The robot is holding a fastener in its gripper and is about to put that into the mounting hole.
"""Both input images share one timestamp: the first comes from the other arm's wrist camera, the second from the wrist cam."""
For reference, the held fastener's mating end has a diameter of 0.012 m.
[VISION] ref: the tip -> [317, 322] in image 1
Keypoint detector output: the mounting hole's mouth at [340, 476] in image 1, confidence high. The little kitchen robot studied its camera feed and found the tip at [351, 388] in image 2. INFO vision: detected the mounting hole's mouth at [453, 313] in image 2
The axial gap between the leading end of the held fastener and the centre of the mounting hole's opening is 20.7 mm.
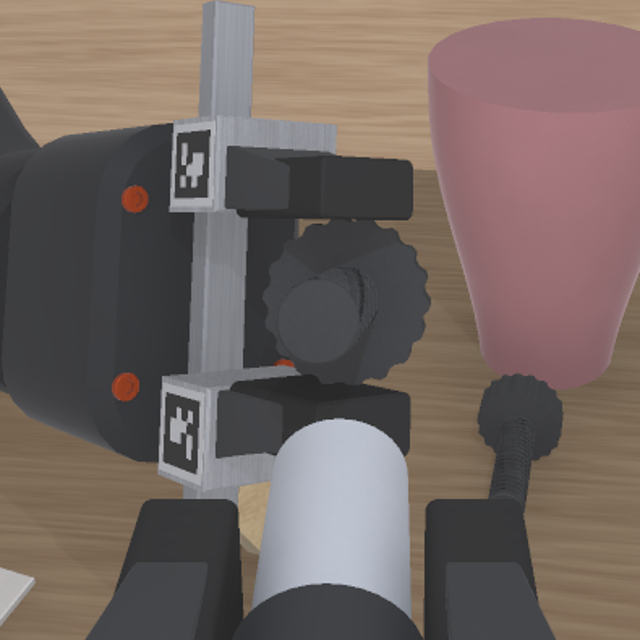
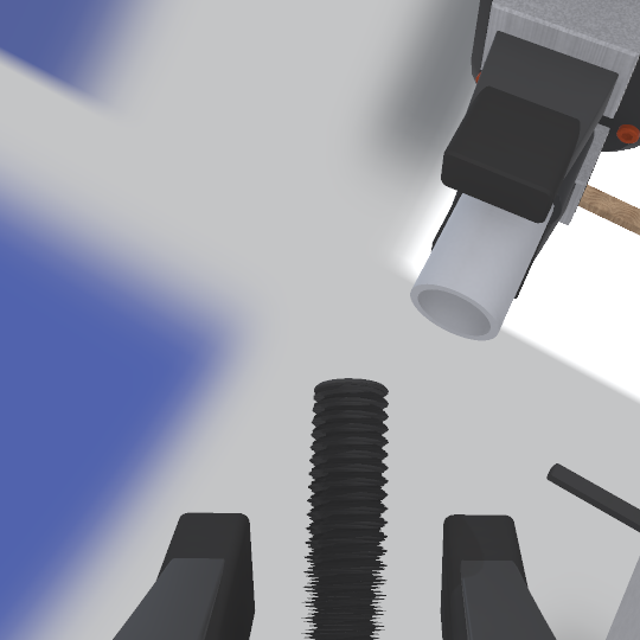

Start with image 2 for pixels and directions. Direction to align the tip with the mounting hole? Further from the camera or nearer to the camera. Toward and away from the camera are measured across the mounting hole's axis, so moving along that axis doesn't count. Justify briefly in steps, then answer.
Image 2: tip at [351, 388], mounting hole at [453, 313]
Image 1: tip at [317, 322], mounting hole at [340, 476]
Let g be the gap along the axis, d the offset away from image 2's camera, and s the offset to the right in image 2
s ≈ -9.3 mm
In image 2 it looks 17.6 mm out along the axis: 0.91 g + 0.41 d + 0.02 s = 17.6
In image 1 it looks -4.5 mm across the axis (right is positive): 0.98 d + 0.21 s = -4.5
Solving: g = 20.7 mm, d = -2.6 mm
Final answer: Further
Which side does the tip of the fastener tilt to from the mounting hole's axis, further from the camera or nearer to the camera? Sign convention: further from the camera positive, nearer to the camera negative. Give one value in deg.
0
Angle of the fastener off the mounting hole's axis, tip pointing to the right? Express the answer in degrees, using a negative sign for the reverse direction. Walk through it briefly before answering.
Tip at [351, 388]
30 mm back along its center line: [344, 601]
If it were straight, that would be at [250, 576]
The difference has a component of 95.7 px to the right
At about 7.28 px/mm, that's 95.7 / 7.28 = 13.1 mm
Its back end leans asin(13.1 / 30) = 26° that way, so its tip points to the left
Final answer: -26
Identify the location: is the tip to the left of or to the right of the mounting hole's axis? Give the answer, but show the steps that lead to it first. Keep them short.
Tip at [351, 388], mounting hole at [453, 313]
Gap along the axis ≈ 20.7 mm
Pushed straight in, it lands at [407, 282]
Its miss has a component of 54.8 px to the left
Scale that way ≈ 5.91 px/mm
Offset = 54.8 / 5.91 = 9.3 mm
Final answer: Left
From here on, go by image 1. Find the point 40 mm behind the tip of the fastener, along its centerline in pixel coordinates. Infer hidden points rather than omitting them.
[347, 299]
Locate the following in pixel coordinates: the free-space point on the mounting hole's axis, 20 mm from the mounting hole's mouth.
[346, 380]
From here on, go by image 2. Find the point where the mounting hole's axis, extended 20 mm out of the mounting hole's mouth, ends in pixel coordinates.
[403, 416]
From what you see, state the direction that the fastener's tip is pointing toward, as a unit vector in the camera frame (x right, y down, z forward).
[0.01, -0.88, 0.47]
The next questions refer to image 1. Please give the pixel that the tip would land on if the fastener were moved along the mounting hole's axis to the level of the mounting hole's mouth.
[306, 414]
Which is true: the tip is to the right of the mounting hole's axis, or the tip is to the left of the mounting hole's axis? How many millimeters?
Left, 4.7 mm
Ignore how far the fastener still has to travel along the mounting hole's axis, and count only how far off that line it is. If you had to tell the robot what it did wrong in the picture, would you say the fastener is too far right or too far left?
I'd say it's too far left.
